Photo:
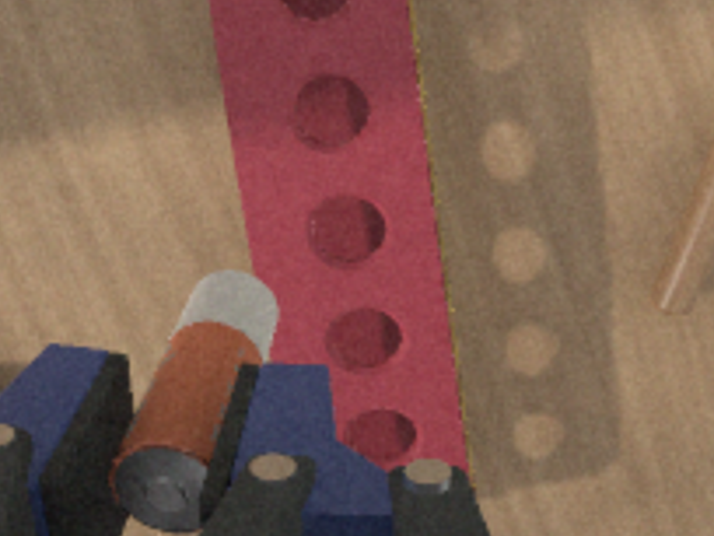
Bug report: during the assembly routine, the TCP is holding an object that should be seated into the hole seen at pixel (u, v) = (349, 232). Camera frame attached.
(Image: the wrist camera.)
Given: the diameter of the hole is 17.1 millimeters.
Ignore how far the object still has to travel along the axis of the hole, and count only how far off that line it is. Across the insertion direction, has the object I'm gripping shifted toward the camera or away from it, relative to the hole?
It has shifted toward the camera.

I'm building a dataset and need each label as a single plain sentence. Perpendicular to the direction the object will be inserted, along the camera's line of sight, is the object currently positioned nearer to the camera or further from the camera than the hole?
It is positioned nearer to the camera.

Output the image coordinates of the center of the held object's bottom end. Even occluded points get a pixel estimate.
(234, 308)

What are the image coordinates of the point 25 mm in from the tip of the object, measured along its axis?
(205, 386)

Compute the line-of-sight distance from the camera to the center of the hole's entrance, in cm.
23.8 cm

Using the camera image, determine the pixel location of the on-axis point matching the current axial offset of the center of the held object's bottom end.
(325, 395)

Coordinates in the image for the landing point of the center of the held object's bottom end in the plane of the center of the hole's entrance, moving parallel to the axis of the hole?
(286, 166)

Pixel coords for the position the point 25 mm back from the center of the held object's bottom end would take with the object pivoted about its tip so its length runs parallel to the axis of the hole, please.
(205, 385)

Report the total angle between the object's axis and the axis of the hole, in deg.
0
